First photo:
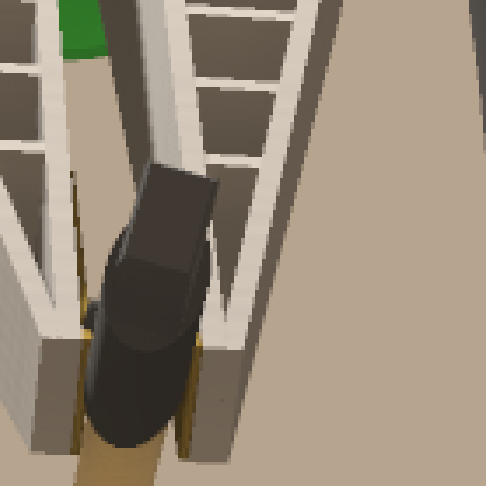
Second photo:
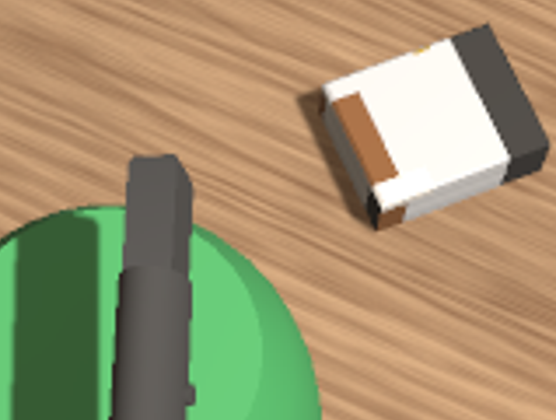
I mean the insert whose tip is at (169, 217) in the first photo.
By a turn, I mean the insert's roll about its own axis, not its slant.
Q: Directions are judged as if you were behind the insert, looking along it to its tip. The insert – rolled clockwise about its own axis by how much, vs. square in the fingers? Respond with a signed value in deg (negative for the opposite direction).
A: -13.8
